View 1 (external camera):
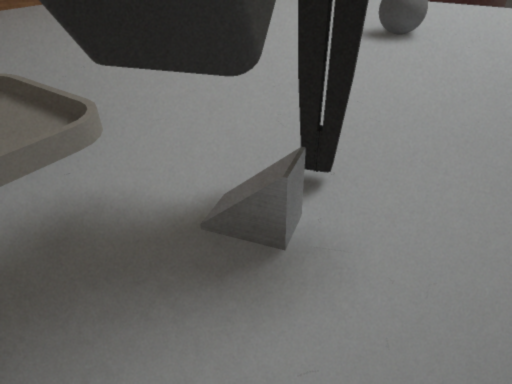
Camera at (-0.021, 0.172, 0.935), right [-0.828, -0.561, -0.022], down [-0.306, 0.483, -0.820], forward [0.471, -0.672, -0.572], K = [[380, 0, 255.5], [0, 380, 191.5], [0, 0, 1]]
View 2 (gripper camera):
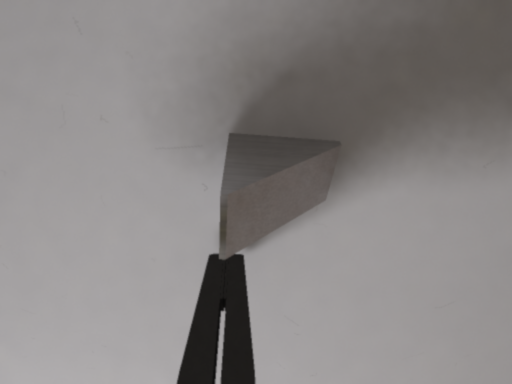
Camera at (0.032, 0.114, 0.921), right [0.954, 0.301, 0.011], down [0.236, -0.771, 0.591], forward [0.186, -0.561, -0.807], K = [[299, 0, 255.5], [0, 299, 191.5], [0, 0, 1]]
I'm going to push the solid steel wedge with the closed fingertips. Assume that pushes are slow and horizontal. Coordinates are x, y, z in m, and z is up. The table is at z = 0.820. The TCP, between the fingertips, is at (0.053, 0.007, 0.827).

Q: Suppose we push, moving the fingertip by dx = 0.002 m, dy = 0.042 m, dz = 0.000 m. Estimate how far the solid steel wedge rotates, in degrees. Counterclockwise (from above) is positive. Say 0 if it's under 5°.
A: 0

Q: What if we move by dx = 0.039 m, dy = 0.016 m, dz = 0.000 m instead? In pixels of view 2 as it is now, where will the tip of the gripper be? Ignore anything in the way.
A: (318, 252)

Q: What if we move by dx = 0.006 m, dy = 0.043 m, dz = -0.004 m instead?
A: (267, 184)
